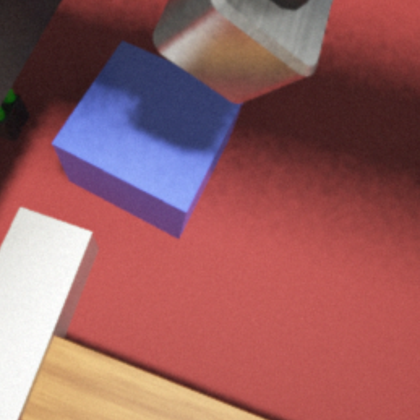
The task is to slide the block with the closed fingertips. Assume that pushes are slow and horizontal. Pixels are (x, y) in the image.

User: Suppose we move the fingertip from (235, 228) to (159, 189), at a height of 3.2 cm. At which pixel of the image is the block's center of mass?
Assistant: (150, 141)

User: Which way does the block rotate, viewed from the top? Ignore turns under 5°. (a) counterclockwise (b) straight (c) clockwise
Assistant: c
